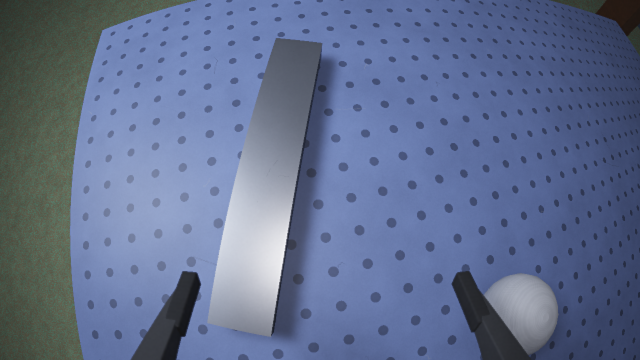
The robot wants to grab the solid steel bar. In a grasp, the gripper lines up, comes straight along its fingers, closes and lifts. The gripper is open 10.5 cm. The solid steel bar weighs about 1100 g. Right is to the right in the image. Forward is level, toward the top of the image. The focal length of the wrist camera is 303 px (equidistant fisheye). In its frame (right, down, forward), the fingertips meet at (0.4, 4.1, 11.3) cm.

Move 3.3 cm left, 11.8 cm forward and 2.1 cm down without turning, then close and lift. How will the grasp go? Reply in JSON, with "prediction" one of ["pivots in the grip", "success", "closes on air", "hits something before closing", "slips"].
{"prediction": "closes on air"}

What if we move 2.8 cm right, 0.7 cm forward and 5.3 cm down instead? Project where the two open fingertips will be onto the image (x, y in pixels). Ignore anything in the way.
(278, 269) and (452, 265)

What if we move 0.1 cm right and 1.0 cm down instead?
(210, 279) and (445, 278)
